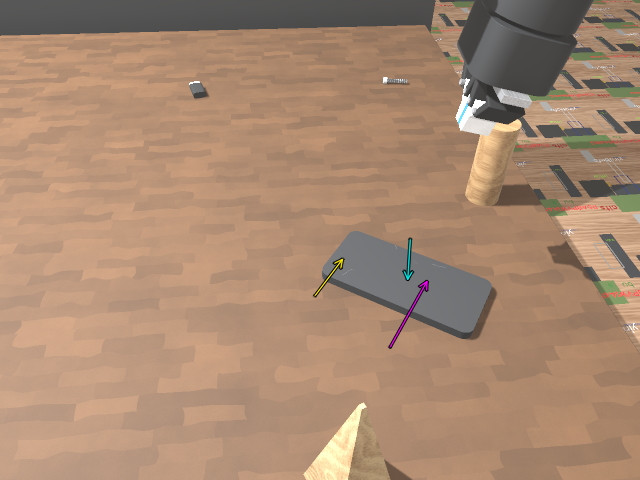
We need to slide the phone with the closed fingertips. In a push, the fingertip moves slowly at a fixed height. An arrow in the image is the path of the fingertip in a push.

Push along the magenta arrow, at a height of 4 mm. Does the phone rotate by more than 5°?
Yes
